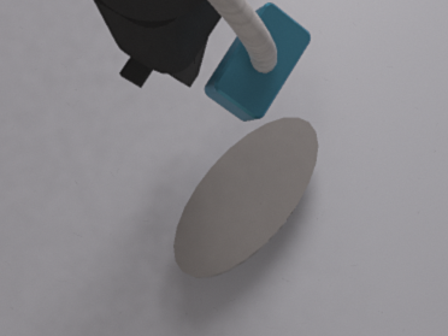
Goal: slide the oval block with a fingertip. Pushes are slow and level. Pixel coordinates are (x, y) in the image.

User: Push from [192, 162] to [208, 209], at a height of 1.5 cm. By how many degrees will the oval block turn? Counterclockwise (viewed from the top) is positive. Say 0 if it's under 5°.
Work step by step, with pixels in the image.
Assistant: In the image, it goes mostly down.
The center of mass is at [247, 198].
The push's line passes left of the center of mass.
Pushing down, left of the center of mass, turns it counterclockwise.
Answer: 19
